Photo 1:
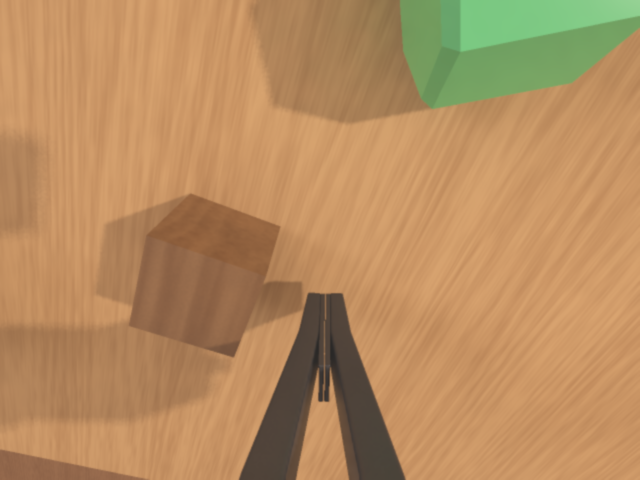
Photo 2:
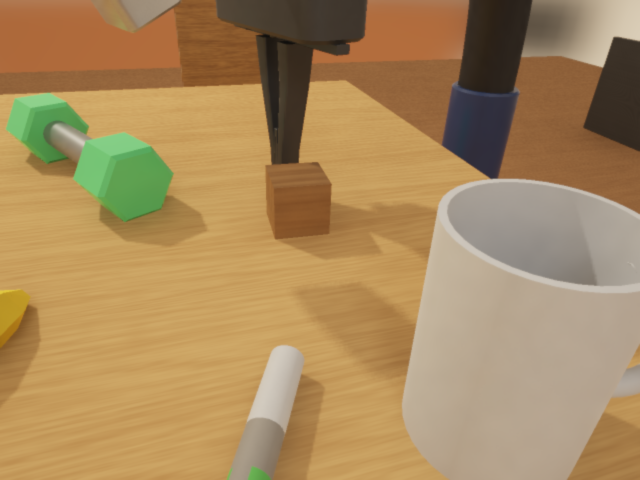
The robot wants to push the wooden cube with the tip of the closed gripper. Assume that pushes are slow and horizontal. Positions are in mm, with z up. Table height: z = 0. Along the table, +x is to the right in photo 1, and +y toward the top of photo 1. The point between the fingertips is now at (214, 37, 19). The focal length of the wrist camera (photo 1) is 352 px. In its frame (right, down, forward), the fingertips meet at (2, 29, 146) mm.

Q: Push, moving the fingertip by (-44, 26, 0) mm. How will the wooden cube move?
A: It slides, and turns counterclockwise by about 25° (seen from above).

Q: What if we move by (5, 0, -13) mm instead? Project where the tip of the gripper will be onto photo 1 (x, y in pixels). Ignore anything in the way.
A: (337, 291)

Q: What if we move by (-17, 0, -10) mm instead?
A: (285, 294)
